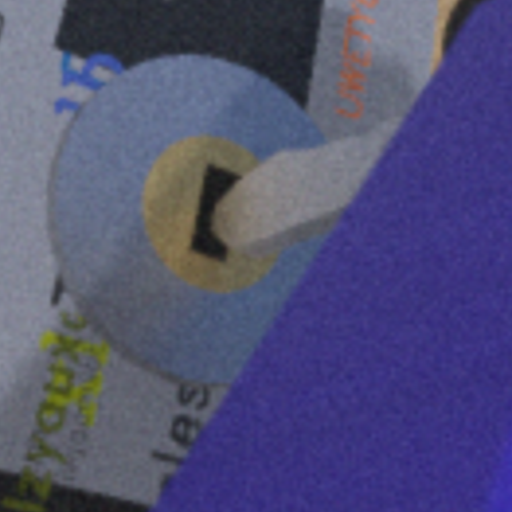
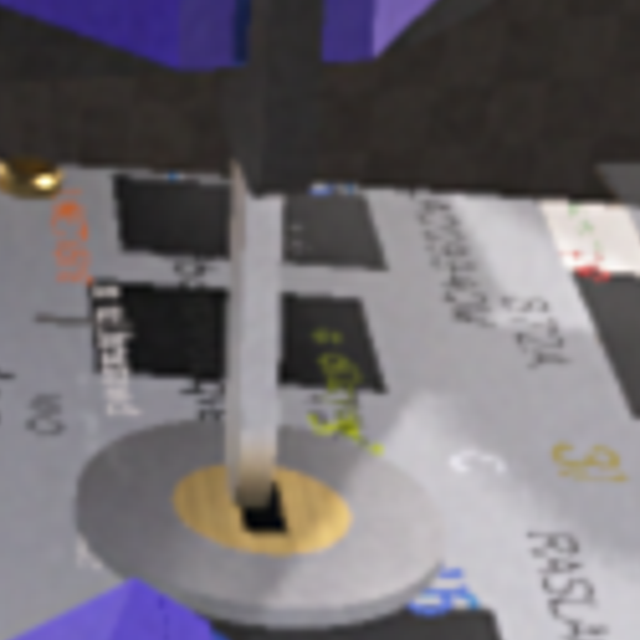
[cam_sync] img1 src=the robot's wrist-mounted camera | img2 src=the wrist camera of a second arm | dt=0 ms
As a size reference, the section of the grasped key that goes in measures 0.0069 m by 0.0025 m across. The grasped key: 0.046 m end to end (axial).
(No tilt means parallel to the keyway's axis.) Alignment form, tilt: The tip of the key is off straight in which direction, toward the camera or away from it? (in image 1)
The tip is off straight by 4° toward the camera.

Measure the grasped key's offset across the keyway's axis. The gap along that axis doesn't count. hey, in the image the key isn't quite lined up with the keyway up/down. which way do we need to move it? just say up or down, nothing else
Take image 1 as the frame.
up

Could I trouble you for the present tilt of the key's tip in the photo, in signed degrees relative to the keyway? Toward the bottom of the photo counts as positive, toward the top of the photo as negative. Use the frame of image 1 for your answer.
-4°

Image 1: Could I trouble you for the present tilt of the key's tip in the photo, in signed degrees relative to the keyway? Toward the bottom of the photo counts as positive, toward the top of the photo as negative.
-4°
